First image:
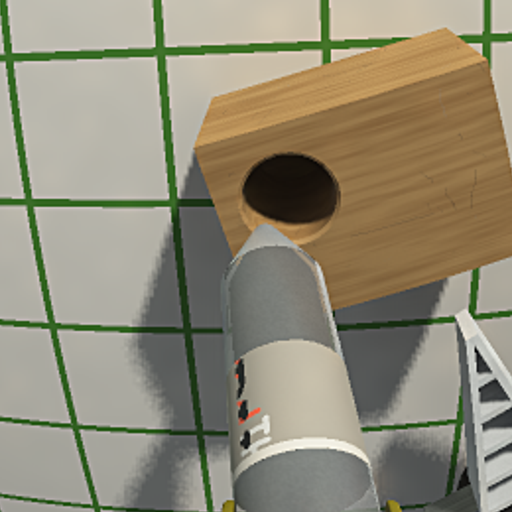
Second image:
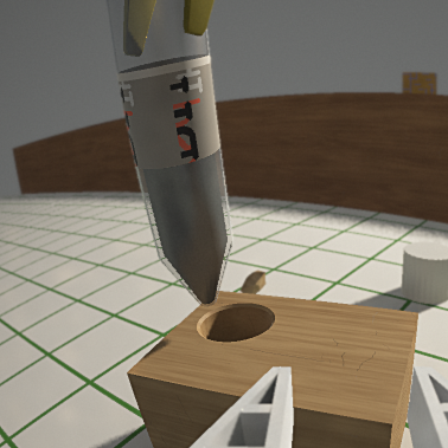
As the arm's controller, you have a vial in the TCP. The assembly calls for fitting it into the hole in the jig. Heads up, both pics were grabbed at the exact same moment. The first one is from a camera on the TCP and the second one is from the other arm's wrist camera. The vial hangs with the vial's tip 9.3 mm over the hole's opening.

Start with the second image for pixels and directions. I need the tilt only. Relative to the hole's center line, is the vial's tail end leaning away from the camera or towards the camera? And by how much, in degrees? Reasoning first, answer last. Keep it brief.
If it were straight, the vial would be seen about 65° from end-on
It's seen about 55° from end-on
Its tail end leans 65 - 55 = 10° towards the camera, so its tip points away from the camera
Answer: Towards, 10°
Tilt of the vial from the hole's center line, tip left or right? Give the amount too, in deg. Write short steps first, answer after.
Tip at x=207, y=301
50 mm back along its center line: x=180, y=172
If it were straight, that would be at x=188, y=164
The difference has a component of 7.7 px left
At about 3.18 px/mm, that's 7.7 / 3.18 = 2.4 mm
Its tail end leans asin(2.4 / 50) = 3° that way, so its tip points right
Answer: Right, 3°
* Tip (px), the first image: x=264, y=233
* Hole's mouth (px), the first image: x=289, y=200
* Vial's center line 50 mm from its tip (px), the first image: x=283, y=361
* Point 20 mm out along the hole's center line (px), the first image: x=289, y=230
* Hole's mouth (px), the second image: x=235, y=320
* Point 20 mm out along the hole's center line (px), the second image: x=228, y=271
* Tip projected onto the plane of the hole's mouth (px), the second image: x=211, y=323
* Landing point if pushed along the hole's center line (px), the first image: x=265, y=219
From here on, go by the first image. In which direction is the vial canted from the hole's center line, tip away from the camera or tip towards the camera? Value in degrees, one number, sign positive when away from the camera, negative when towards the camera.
-9
